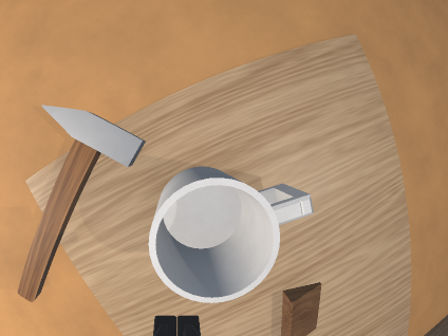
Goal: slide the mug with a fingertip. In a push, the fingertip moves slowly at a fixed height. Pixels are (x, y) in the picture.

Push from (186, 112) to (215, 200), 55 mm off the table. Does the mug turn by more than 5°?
No
